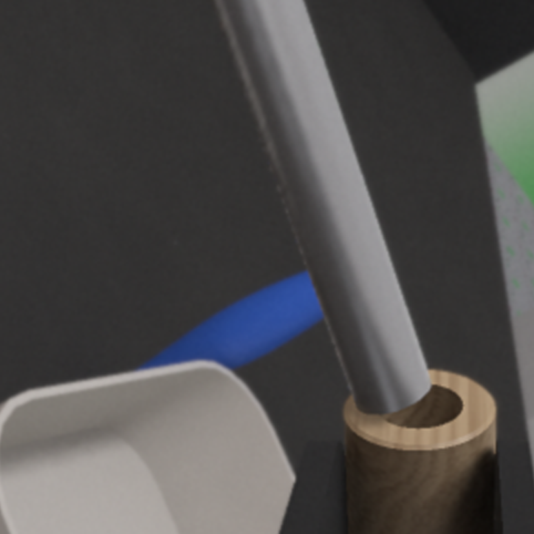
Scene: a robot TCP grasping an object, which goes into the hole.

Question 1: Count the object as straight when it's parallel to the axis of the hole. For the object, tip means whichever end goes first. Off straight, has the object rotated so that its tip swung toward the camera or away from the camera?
Toward the camera
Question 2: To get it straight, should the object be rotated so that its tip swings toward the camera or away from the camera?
Away from the camera
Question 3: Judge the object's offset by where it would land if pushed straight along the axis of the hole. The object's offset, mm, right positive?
-2.7 mm
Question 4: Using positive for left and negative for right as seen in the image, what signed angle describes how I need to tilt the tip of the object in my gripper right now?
16°
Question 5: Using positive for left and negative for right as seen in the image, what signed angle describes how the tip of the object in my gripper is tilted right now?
-16°
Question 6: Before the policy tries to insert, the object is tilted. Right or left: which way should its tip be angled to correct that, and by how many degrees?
Left, 16 degrees
